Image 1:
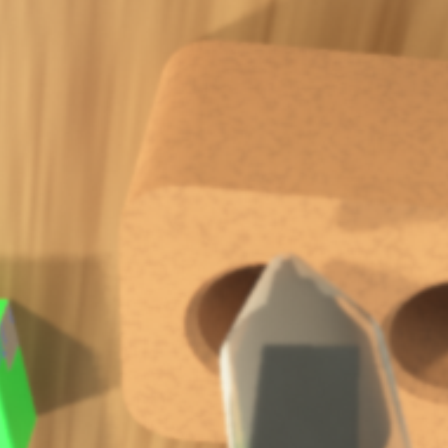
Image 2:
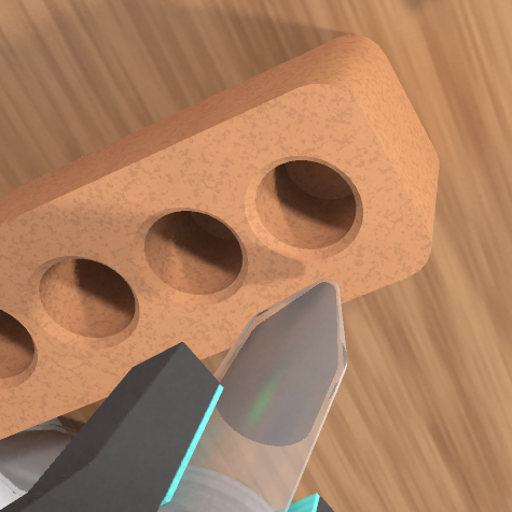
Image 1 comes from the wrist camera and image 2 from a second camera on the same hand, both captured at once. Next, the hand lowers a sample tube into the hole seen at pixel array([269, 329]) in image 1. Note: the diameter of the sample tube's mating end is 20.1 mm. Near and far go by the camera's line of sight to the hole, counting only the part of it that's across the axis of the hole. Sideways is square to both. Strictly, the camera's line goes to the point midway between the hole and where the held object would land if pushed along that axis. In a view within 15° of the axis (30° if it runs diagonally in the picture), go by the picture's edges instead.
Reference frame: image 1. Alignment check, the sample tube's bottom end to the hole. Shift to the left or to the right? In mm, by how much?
1.5 mm left
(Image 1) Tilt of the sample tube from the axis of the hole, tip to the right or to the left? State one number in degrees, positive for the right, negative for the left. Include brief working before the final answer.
Tip at [287, 267]
10 mm back along its center line: [295, 315]
If it were straight, that would be at [282, 315]
The difference has a component of 13.4 px to the right
At about 7.91 px/mm, that's 13.4 / 7.91 = 1.7 mm
Its tail end leans asin(1.7 / 10) = 10° that way, so its tip points to the left
So: -10
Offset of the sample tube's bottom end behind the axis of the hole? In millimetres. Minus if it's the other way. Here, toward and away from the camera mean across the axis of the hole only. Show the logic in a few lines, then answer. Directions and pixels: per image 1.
Image 1: tip at [287, 267], hole at [269, 329]
Image 2: tip at [327, 287], hole at [304, 209]
Let g be the gap along the axis, d the offset away from image 1's camera, and s the offset to the right in image 1
s ≈ 1.5 mm
In image 1 it looks -8.4 mm out along the axis: 0.65 g + 0.76 d = -8.4
In image 2 it looks 12.6 mm out along the axis: 0.52 g - 0.54 d + 0.66 s = 12.6
Solving: g = 5.7 mm, d = -16.0 mm
So: -16.0
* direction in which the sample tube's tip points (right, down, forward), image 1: [-0.17, -0.60, 0.78]
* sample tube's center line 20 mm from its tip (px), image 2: [290, 358]
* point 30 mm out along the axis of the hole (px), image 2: [262, 296]
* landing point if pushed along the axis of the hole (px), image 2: [332, 272]
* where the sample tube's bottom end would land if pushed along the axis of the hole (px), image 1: [289, 242]
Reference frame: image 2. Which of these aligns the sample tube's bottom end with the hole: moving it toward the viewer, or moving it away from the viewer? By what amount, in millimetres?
12.0 mm toward
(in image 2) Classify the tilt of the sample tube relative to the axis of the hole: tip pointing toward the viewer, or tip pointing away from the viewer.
toward
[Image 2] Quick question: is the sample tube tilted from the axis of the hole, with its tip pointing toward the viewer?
yes
